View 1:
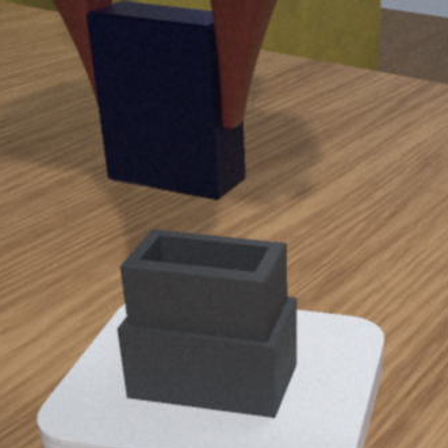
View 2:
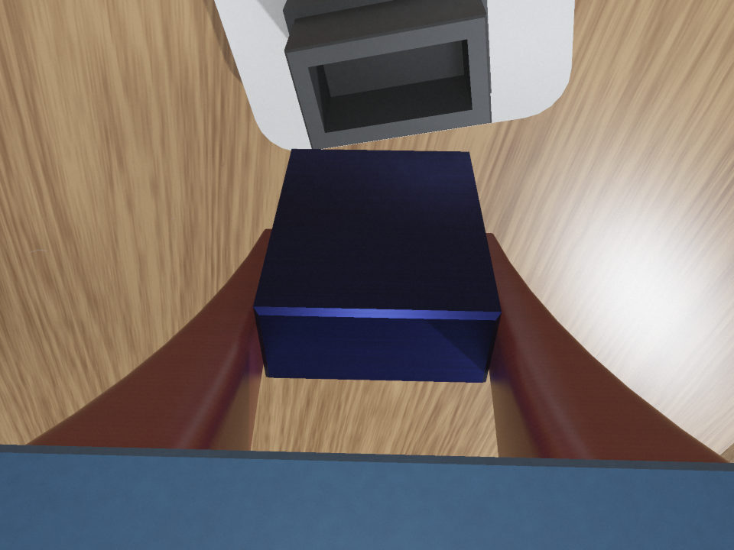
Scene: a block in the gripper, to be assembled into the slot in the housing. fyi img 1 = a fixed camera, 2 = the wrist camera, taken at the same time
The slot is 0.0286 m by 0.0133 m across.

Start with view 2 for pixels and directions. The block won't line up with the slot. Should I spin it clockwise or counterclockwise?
Spin it 11° counterclockwise.

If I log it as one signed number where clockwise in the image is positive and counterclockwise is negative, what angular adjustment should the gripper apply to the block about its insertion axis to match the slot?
-11°

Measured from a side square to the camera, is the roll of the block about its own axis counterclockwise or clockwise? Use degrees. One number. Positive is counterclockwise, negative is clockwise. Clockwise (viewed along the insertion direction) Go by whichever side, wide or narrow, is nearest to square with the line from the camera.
0
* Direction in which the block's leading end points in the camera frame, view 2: [0.03, -0.67, 0.74]
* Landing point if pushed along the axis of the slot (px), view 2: (380, 122)
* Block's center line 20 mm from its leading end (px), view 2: (377, 260)
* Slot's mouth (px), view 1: (205, 253)
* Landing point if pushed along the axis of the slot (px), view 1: (184, 263)
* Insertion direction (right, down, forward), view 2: [0.03, -0.67, 0.74]
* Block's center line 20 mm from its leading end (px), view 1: (169, 93)

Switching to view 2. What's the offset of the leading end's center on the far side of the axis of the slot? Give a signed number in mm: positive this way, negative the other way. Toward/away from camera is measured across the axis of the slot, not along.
6.7

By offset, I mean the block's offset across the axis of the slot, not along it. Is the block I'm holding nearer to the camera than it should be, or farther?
It's farther than it should be.
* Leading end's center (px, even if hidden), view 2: (379, 182)

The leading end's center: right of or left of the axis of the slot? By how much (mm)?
Left, 2.0 mm
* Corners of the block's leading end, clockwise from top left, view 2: (296, 150), (464, 153), (456, 211), (301, 208)
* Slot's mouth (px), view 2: (391, 88)
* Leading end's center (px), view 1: (177, 181)
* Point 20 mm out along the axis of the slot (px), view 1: (199, 176)
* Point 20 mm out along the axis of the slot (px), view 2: (392, 143)
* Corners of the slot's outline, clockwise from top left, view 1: (159, 235), (269, 247), (255, 272), (139, 259)
